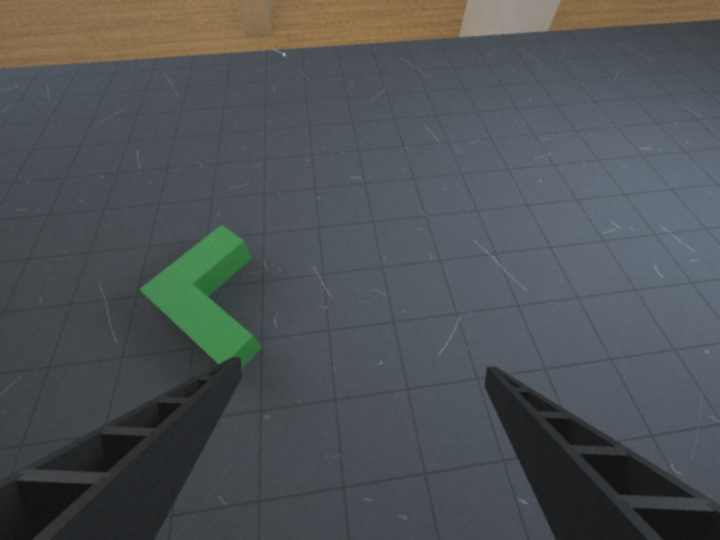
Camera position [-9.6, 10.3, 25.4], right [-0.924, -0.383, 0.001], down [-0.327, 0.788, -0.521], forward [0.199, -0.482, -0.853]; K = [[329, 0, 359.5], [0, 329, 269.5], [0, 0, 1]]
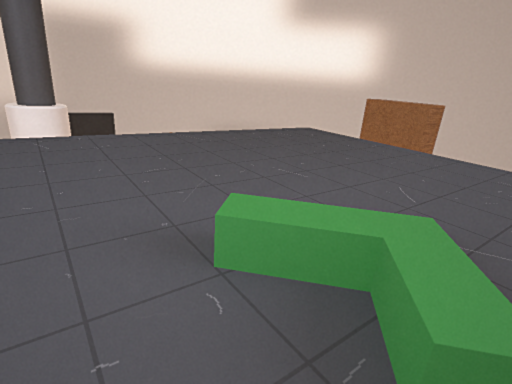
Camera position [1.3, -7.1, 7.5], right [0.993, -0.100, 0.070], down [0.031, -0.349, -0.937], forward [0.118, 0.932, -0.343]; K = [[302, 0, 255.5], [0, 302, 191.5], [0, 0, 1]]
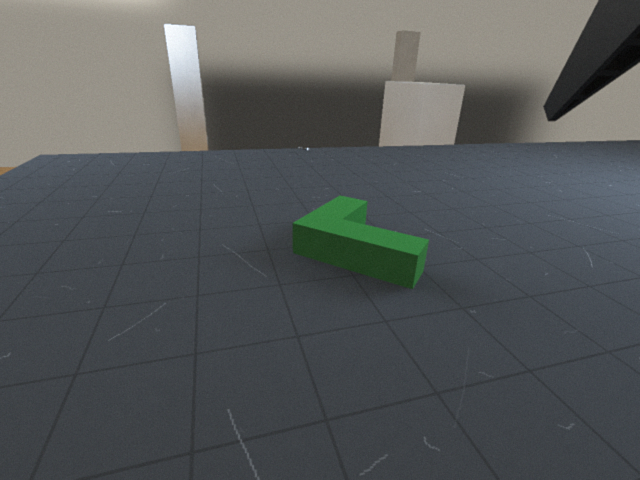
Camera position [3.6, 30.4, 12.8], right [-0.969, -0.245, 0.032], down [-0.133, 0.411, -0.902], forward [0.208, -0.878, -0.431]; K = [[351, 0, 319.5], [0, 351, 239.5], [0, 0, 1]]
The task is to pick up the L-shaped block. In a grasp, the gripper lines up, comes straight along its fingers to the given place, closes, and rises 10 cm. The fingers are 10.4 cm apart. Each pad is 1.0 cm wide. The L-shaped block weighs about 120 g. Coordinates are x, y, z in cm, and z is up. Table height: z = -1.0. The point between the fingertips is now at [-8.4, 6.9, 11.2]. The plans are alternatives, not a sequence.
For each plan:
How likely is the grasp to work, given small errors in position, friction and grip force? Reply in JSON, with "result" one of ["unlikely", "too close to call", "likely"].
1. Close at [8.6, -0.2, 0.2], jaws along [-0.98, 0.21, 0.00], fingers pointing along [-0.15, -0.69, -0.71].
{"result": "likely"}
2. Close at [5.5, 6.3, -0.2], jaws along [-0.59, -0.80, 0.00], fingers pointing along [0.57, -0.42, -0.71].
{"result": "likely"}
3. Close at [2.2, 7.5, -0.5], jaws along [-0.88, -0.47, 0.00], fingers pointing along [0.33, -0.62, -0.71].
{"result": "unlikely"}
